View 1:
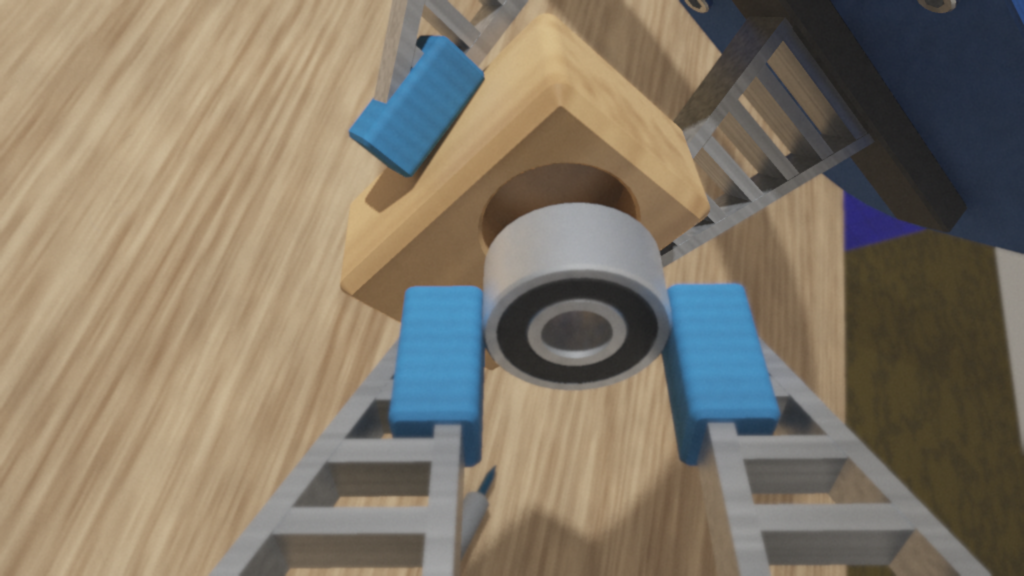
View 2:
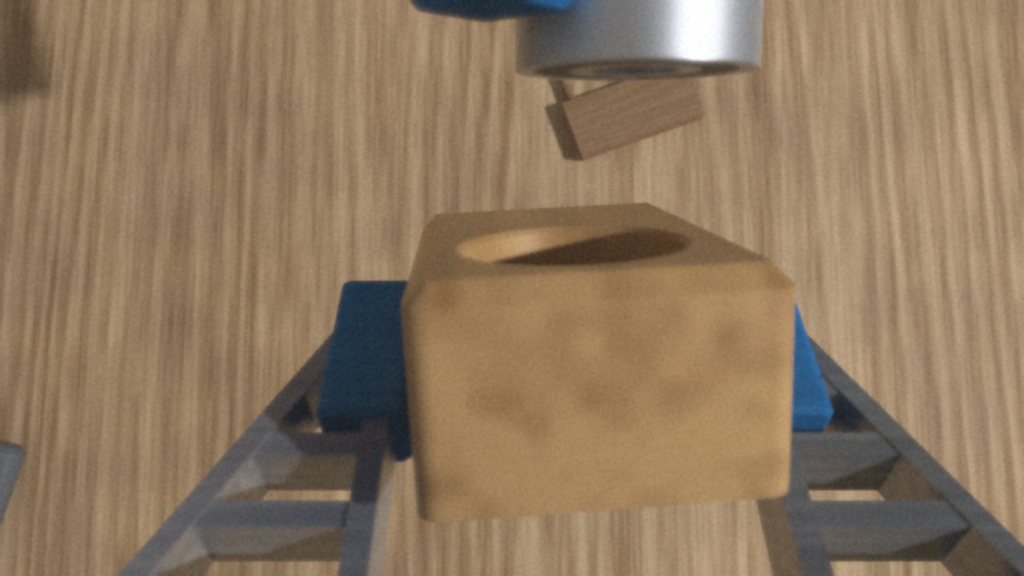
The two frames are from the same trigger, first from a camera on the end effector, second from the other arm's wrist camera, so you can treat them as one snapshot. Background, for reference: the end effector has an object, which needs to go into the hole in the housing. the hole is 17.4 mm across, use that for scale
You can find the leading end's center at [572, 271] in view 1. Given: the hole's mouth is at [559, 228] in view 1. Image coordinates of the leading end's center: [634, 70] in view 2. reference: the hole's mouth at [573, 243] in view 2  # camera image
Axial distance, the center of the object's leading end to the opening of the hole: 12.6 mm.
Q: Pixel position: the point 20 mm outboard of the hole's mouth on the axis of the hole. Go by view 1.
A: [581, 369]
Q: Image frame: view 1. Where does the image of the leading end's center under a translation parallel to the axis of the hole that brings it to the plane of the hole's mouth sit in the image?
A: [558, 188]
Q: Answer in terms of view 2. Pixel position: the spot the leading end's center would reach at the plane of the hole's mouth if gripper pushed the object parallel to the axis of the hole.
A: [636, 248]
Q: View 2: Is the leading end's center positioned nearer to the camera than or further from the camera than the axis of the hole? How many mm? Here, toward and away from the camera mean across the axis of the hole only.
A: nearer, 3.1 mm
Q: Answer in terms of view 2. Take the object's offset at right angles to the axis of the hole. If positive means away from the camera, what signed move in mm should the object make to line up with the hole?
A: +3.1 mm
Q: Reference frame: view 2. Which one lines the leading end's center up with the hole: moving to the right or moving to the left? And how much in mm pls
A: left, 4.8 mm
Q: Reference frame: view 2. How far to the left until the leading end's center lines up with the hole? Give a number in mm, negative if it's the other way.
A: 4.8
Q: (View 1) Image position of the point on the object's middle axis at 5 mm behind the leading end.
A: [575, 309]
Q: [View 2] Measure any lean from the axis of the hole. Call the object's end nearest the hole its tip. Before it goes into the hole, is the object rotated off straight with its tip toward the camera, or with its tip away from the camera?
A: It's rotated with its tip toward the camera.
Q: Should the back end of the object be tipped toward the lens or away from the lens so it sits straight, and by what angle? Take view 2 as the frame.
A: Toward the lens, 3°
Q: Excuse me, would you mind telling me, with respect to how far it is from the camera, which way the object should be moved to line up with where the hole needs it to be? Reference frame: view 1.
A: Farther from the camera
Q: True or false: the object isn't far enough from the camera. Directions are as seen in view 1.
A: True
